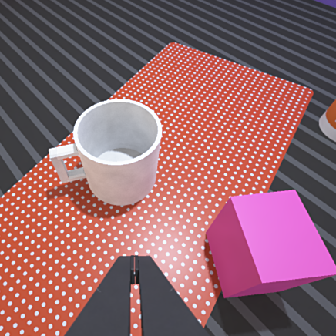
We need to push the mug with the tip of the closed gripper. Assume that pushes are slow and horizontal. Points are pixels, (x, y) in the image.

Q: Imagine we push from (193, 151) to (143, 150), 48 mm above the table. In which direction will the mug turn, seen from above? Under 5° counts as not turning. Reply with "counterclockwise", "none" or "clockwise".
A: none
